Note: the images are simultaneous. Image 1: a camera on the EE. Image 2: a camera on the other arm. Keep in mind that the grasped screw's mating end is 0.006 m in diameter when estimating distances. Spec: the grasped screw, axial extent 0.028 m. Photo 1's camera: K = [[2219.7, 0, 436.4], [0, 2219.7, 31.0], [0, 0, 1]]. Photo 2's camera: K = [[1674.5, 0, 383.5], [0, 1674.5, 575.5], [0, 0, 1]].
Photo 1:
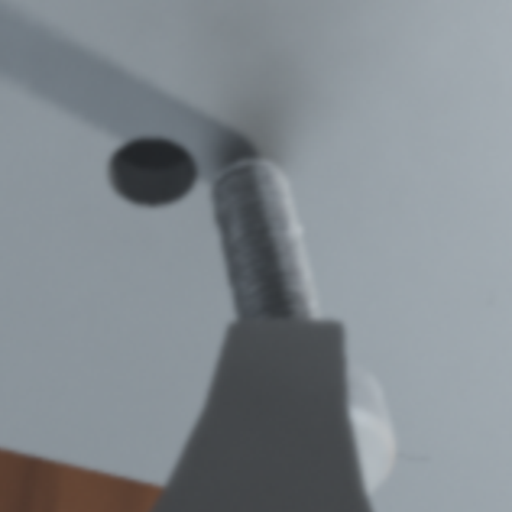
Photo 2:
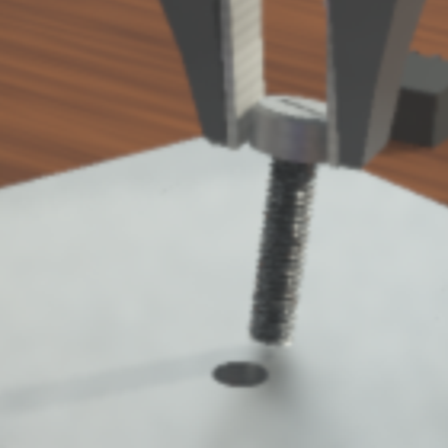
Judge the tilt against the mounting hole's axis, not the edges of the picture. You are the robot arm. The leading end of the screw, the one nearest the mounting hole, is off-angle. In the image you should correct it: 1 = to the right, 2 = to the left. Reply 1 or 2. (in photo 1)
1
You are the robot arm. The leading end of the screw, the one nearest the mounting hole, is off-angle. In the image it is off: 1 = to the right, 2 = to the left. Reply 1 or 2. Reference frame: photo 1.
2
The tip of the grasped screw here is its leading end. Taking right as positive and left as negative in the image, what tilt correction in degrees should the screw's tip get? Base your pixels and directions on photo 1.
8.8°
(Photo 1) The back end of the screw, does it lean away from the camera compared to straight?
Yes
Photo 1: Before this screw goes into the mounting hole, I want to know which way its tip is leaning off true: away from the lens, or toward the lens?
Toward the lens
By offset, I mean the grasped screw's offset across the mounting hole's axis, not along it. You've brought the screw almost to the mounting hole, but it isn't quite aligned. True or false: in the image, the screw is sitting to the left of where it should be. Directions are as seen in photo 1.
False
